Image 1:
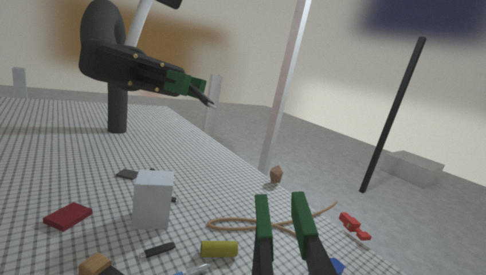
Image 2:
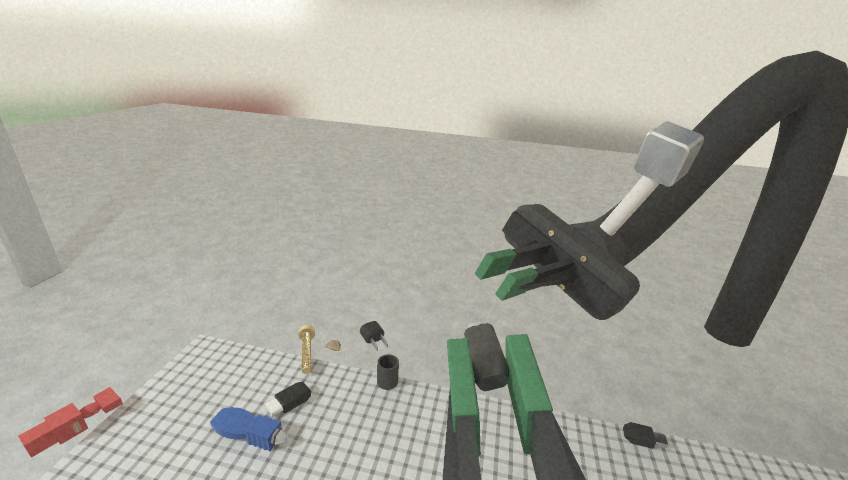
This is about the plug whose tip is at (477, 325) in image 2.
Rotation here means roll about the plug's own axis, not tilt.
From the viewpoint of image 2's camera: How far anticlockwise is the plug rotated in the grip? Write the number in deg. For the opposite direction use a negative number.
11
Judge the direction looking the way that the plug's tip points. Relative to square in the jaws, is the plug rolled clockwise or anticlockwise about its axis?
anticlockwise
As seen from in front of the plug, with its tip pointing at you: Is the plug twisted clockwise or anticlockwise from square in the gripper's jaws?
clockwise
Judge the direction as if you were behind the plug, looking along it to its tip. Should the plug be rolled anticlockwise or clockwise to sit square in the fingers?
clockwise
